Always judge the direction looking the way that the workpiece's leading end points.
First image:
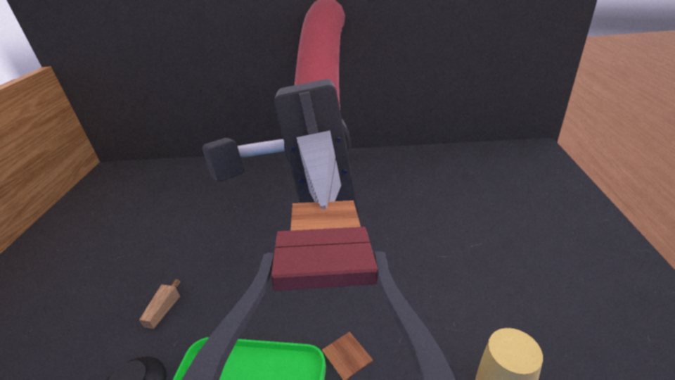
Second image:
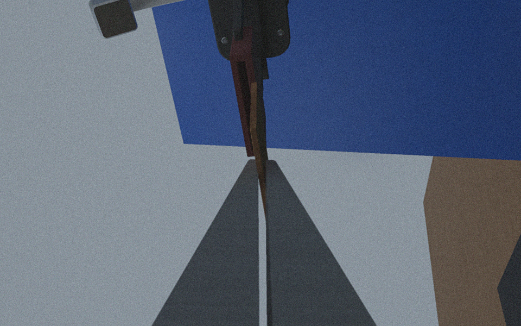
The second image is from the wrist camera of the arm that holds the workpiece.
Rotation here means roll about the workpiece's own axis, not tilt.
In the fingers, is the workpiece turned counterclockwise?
yes
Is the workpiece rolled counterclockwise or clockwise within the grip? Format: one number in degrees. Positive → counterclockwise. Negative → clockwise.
10
